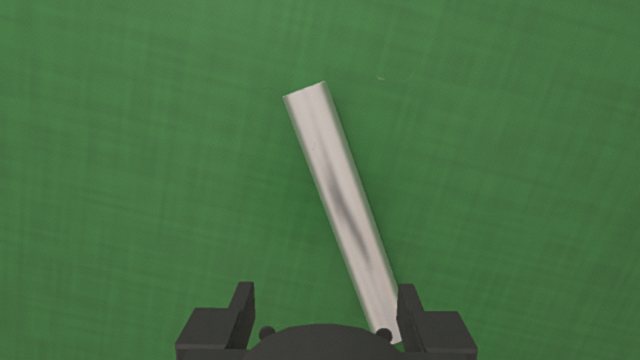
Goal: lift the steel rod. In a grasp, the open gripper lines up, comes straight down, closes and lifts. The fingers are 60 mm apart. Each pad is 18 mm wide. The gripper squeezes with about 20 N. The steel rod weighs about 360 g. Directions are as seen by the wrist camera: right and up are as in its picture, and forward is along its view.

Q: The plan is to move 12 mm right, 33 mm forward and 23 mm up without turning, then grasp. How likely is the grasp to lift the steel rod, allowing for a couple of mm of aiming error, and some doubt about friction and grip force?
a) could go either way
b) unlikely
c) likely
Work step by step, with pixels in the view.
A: Open fingertips: (289, 234) and (407, 235)
Their height above the table: 7 mm
Way in: clear.
The fingers overlap it by 15 mm from their tips.
Width at the pads: 26 mm
Once gripped, the pads press on it about 5° from head-on.
Weight: about 360 g
Center of mass: (351, 219), 11 mm horizontally from the middle of where it's gripped
The pads can hold that.
Answer: c
